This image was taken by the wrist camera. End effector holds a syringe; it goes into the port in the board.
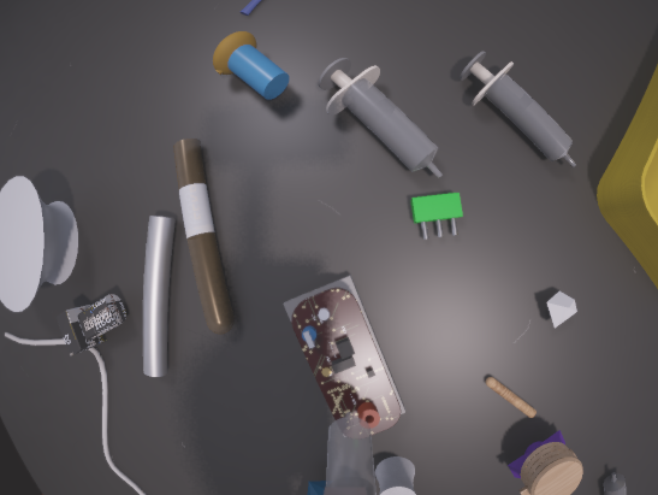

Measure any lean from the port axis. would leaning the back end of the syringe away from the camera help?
no
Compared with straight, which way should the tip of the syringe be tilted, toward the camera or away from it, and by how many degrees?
Away from the camera, 19°
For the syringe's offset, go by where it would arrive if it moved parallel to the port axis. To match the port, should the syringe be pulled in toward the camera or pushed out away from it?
Pushed out
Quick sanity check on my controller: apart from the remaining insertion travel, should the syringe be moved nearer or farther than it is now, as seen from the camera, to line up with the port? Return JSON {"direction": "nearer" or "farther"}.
{"direction": "farther"}
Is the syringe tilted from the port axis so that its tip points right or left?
Right
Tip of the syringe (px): (349, 414)
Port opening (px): (369, 419)
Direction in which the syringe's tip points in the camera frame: [-0.03, -0.39, 0.92]
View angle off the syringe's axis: 44°
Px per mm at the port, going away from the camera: 1.8
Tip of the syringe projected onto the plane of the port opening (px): (349, 411)
